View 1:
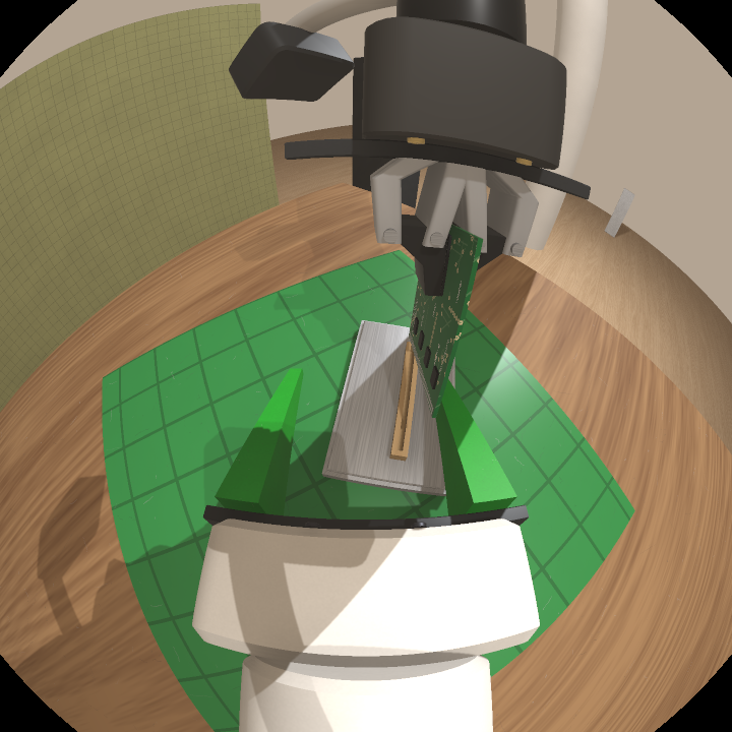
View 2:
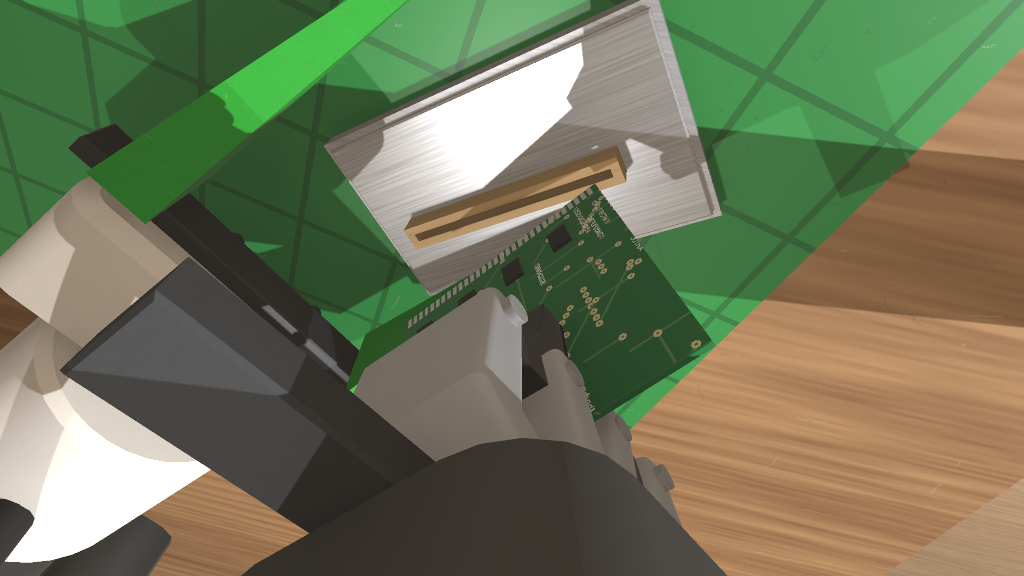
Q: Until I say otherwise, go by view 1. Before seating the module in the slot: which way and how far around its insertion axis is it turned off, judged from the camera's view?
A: counterclockwise 11°
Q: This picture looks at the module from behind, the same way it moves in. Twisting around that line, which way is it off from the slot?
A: Counterclockwise.
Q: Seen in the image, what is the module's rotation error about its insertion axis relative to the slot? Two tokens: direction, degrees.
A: anticlockwise 11
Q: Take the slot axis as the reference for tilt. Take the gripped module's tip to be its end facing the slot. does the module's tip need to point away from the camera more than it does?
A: yes
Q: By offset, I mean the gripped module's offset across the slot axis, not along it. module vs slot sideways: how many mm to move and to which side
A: 2 mm, left
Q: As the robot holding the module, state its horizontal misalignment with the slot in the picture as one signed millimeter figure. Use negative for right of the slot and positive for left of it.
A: -2 mm
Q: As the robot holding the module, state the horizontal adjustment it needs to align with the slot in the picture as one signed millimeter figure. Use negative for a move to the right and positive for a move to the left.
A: +2 mm
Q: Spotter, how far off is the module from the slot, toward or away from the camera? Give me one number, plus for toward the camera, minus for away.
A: -1 mm
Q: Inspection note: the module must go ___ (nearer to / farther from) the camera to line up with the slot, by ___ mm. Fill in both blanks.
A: Nearer to, 1 mm
